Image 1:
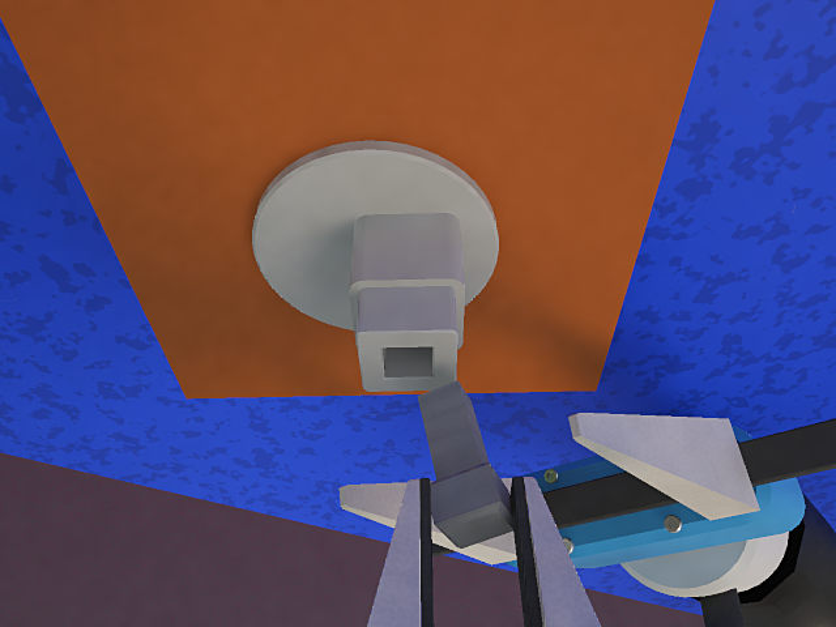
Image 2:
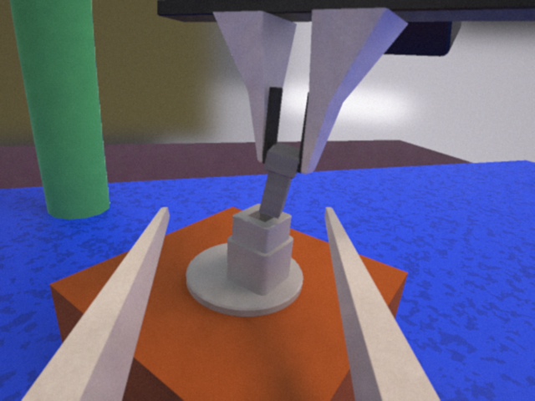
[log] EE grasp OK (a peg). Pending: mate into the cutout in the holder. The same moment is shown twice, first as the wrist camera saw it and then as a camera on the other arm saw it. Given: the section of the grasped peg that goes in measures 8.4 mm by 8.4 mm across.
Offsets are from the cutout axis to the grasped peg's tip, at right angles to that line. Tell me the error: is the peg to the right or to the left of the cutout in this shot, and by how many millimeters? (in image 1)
To the right, 7.1 millimeters
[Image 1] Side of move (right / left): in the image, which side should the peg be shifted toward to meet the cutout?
Left
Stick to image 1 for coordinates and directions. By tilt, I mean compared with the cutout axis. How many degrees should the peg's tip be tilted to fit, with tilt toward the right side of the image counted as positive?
10°
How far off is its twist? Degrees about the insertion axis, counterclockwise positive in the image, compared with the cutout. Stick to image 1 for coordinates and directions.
+20
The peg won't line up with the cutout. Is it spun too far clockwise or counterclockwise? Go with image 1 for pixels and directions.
It's spun 20° too far counterclockwise.
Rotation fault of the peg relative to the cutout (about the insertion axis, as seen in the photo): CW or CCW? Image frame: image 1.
CCW
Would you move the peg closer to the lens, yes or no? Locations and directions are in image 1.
Yes
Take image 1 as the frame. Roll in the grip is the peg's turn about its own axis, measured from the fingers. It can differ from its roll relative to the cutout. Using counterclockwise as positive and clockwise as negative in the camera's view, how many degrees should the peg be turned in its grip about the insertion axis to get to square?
-20°
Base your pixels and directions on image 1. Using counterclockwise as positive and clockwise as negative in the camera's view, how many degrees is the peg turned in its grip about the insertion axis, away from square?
+20°
